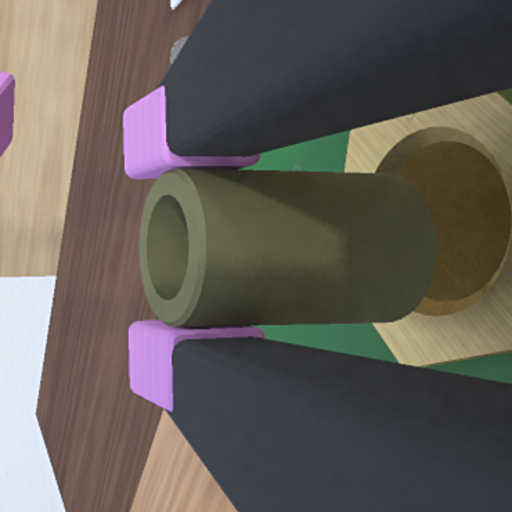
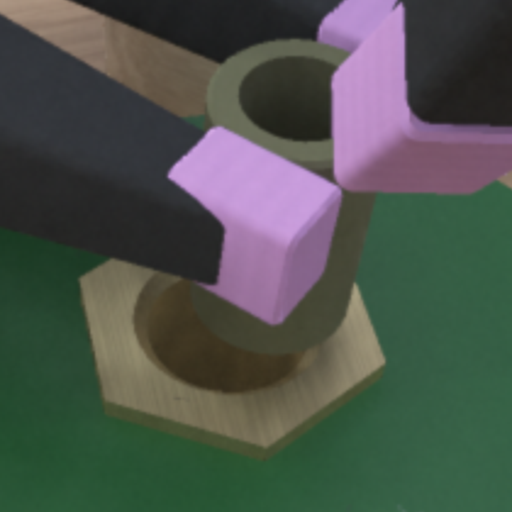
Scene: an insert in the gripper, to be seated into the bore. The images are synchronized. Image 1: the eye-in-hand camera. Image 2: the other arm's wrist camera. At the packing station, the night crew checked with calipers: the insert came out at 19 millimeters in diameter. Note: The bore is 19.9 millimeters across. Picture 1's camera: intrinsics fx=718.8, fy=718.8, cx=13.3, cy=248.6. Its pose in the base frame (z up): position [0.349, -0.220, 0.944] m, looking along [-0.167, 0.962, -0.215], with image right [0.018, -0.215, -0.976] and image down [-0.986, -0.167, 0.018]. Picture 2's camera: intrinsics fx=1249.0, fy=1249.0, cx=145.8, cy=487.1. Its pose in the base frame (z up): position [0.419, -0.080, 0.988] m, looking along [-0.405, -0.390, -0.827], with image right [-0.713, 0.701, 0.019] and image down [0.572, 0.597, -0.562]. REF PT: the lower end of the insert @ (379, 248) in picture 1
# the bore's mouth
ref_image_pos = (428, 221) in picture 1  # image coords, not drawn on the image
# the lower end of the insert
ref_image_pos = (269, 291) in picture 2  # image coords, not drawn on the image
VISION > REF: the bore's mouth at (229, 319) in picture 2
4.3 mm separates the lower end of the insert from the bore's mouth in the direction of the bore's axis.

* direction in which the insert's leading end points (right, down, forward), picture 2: [-0.03, 0.54, 0.84]
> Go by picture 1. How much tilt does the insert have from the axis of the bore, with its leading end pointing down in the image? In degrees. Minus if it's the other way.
1
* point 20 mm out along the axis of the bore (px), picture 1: (284, 223)
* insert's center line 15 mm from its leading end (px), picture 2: (284, 199)
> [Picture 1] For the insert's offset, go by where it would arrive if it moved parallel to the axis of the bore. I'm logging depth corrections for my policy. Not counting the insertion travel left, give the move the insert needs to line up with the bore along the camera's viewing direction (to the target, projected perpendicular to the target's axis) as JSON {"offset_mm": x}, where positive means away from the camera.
{"offset_mm": -3.3}
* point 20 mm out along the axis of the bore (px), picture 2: (242, 195)
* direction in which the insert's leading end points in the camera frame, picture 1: [0.98, 0.00, 0.19]
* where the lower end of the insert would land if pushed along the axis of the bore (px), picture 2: (266, 316)
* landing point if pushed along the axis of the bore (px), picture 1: (408, 247)
